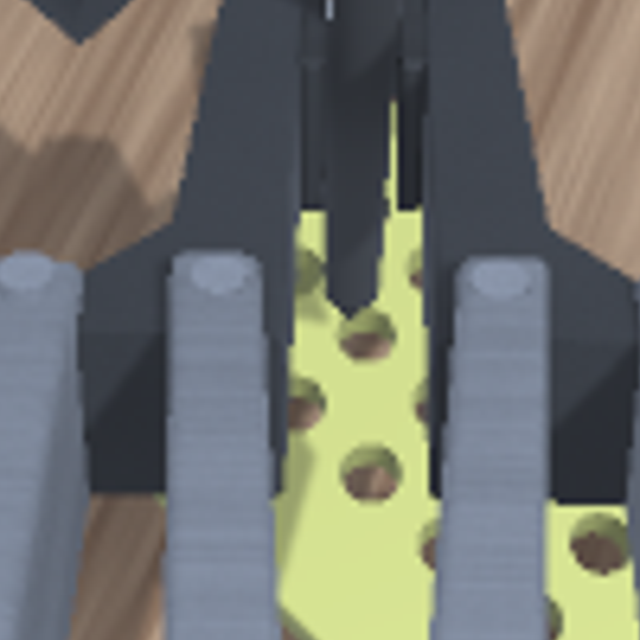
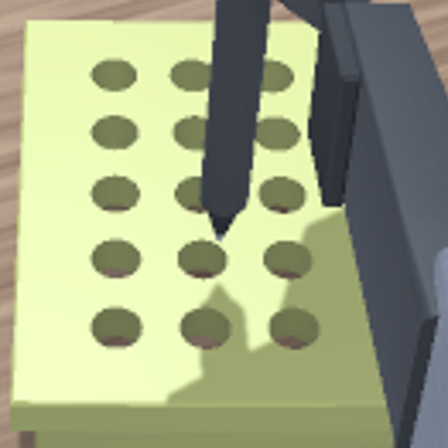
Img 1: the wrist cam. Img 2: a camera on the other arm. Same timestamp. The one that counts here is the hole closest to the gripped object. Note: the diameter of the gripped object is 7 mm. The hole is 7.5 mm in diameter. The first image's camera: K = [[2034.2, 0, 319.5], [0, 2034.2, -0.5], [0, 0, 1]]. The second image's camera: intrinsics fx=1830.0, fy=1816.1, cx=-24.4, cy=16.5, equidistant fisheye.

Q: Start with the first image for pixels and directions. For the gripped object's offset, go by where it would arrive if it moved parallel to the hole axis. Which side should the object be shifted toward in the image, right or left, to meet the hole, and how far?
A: Right, 2.3 mm
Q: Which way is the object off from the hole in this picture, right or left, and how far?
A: Left, 2.3 mm
